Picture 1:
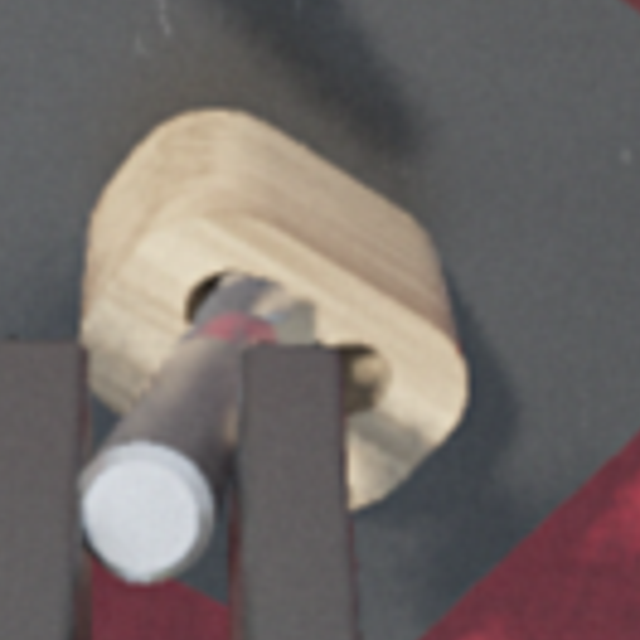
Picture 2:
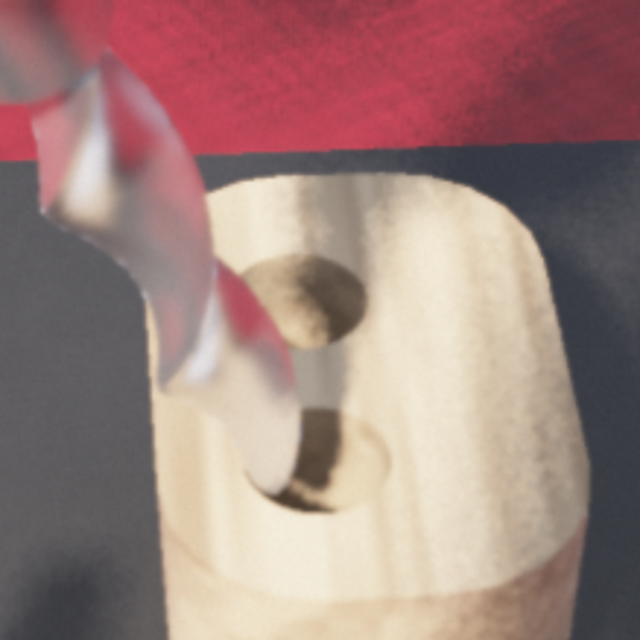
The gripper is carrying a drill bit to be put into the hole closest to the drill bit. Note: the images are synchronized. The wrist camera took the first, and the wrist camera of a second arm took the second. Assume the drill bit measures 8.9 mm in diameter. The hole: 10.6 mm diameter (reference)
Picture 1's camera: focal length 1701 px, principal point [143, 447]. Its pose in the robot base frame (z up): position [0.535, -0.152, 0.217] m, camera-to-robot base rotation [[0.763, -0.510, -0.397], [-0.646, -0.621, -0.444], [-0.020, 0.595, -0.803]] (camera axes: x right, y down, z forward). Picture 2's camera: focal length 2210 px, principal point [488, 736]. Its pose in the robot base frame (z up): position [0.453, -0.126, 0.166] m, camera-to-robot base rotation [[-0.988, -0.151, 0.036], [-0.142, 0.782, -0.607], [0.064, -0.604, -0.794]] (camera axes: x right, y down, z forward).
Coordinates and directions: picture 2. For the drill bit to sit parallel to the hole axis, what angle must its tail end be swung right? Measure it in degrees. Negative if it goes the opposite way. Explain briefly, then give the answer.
Leading end at [263, 438]
30 mm back along its center line: [140, 223]
If it were straight, that would be at [255, 81]
The difference has a component of 113.4 px left
At about 17.15 px/mm, that's 113.4 / 17.15 = 6.6 mm
Its tail end leans asin(6.6 / 30) = 13° that way, so its leading end points right
Final answer: 13
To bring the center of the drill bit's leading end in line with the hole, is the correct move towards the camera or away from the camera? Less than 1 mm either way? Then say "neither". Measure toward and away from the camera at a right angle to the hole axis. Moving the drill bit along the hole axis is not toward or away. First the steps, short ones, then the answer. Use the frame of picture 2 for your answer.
Picture 2: leading end at [263, 438], hole at [317, 460]
Picture 1: leading end at [256, 297], hole at [230, 309]
Let g be the gap along the axis, d the offset away from picture 2's camera, and s the offset to the right in picture 2
s ≈ -3.8 mm
In picture 2 it looks 1.5 mm out along the axis: 0.7 g + 0.72 d + 0.01 s = 1.5
In picture 1 it looks 3.0 mm across the axis (right is positive): 0.75 d - 0.67 s = 3.0
Solving: g = 1.6 mm, d = 0.6 mm
Final answer: neither
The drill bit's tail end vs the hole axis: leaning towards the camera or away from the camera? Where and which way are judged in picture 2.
Towards
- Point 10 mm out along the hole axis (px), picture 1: [231, 358]
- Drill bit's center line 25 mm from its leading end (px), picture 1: [235, 337]
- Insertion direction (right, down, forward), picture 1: [0.02, -0.60, 0.80]
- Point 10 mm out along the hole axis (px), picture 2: [318, 356]
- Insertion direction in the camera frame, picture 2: [-0.06, 0.60, 0.79]
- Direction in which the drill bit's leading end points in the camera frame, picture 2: [0.14, 0.29, 0.95]
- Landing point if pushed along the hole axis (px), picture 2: [263, 453]
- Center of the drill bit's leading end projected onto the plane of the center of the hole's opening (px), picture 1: [256, 290]
